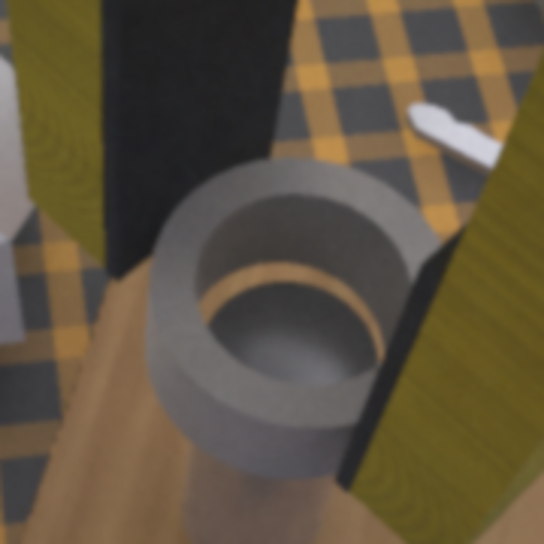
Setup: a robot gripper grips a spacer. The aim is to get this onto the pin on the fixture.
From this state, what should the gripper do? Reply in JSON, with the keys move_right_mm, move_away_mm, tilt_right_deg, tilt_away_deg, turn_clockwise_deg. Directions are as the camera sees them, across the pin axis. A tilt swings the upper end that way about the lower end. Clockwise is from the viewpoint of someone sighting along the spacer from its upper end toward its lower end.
{"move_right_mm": 0.7, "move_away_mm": -0.4, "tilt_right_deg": -2, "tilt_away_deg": 1, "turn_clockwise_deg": 0}
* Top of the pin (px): (289, 357)
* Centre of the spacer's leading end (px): (285, 349)
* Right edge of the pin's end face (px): (377, 379)
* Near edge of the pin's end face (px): (270, 436)
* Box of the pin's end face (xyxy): [200, 281, 378, 439]
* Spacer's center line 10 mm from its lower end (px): (298, 306)
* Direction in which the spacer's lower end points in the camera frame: [-0.07, 0.40, 0.92]

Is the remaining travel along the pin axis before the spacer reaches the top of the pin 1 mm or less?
Yes
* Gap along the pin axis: 1 mm
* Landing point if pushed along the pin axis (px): (284, 353)
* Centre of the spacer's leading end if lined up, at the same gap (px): (290, 353)
